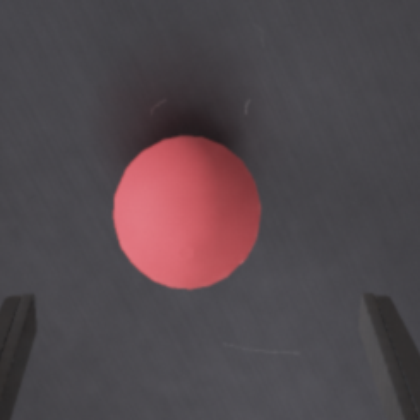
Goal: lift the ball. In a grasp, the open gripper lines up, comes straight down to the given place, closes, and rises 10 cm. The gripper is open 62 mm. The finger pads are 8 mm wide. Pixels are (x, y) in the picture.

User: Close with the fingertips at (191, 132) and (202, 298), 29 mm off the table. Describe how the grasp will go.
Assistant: It's held firmly, and lifts cleanly.
